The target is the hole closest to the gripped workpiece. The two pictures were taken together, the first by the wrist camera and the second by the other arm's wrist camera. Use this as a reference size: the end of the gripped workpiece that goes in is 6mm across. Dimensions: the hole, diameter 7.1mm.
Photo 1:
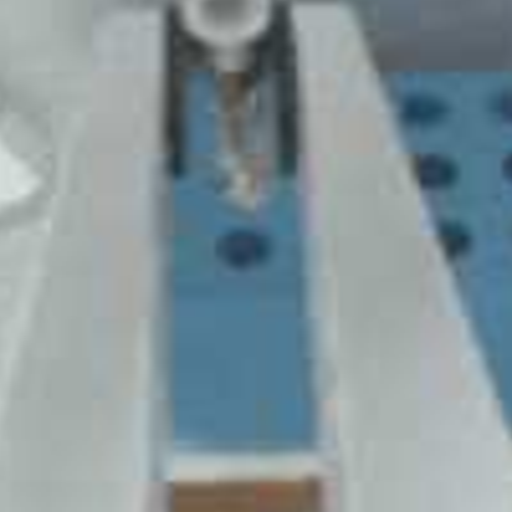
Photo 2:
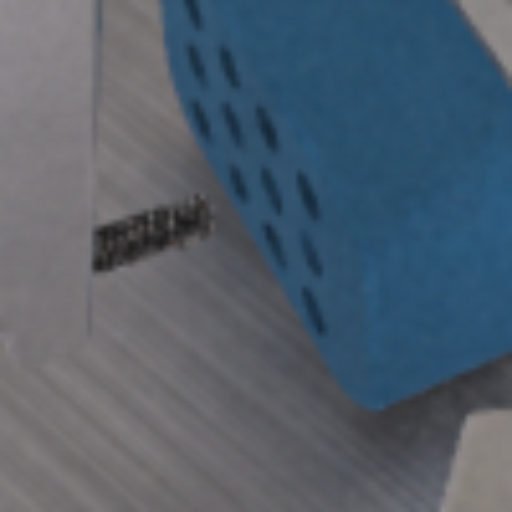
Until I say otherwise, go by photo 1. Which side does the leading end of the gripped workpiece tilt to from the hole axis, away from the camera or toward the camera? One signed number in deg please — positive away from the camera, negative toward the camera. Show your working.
If it were straight, the gripped workpiece would be seen about 46° from end-on
It's seen about 36° from end-on
Its back end leans 46 - 36 = 10° toward the camera, so its leading end points away from the camera
Final answer: 10

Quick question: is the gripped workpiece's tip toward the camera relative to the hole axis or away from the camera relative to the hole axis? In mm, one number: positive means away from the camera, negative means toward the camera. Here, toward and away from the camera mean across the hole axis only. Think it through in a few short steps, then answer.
Photo 1: leading end at x=248, y=188, hole at x=243, y=248
Photo 2: leading end at x=206, y=216, hole at x=308, y=197
Let g be the gap along the axis, d the offset away from photo 1's camera, and s the offset to the right in photo 1
s ≈ 0.7 mm
In photo 1 it looks 7.0 mm out along the axis: 0.69 g + 0.72 d = 7.0
In photo 2 it looks 12.7 mm out along the axis: 0.97 g + 0.2 d + 0.14 s = 12.7
Solving: g = 13.7 mm, d = -3.4 mm
Final answer: -3.4

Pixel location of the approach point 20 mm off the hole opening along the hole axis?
x=240, y=129

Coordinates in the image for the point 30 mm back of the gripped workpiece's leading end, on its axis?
x=227, y=17

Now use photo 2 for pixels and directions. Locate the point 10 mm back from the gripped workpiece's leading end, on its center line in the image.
x=133, y=239

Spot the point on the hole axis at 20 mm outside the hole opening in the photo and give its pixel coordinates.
x=163, y=254

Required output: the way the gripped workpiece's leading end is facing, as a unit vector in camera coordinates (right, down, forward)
[0.80, -0.24, 0.55]

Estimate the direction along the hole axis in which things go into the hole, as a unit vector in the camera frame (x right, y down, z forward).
[0.86, -0.33, 0.40]

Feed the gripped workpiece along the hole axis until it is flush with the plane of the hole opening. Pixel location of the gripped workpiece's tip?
x=305, y=177

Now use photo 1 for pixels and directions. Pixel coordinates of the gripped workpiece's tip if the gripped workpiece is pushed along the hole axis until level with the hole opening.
x=250, y=266

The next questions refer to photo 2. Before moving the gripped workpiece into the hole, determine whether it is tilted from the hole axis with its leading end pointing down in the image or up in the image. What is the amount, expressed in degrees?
down, 3°
